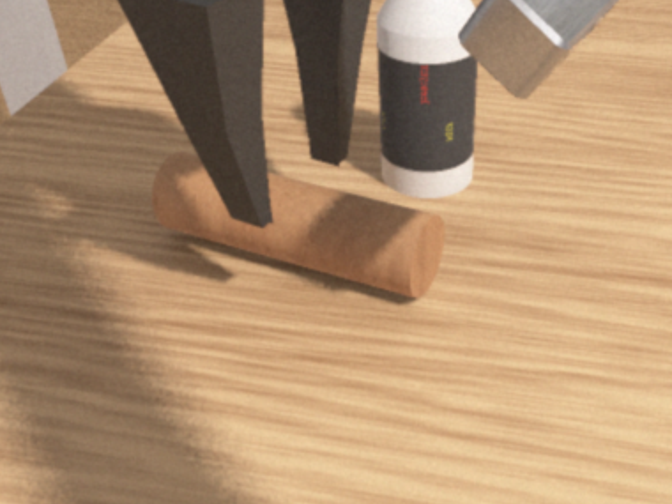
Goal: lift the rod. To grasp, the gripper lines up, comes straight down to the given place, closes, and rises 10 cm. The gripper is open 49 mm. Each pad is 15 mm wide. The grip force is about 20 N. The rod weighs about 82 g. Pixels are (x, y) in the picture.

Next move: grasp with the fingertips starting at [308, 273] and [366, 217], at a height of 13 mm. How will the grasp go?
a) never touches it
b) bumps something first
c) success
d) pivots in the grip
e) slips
c
